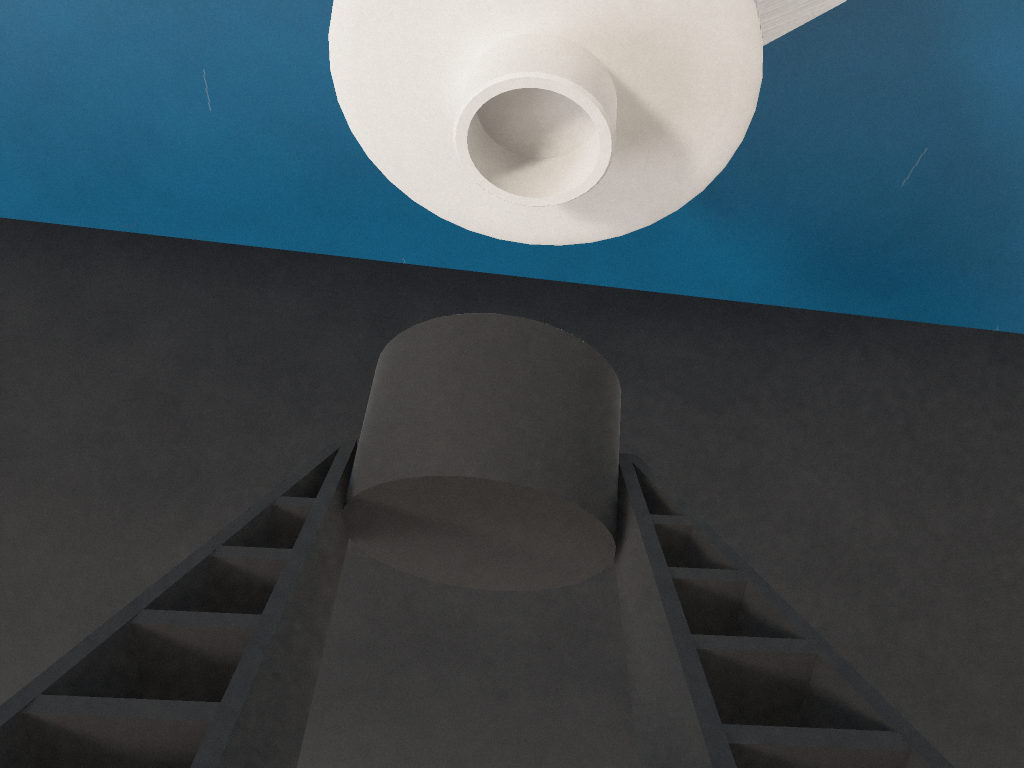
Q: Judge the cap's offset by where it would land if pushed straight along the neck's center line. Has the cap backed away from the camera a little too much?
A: Yes
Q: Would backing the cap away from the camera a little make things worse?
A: Yes
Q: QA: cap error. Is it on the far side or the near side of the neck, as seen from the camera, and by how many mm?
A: Far side, 6.3 mm
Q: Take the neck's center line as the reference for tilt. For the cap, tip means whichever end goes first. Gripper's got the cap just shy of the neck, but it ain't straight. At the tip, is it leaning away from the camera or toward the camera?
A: Toward
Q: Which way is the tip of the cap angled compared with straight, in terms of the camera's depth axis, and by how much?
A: Toward the camera, 2.8°
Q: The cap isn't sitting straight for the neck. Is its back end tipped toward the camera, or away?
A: Away
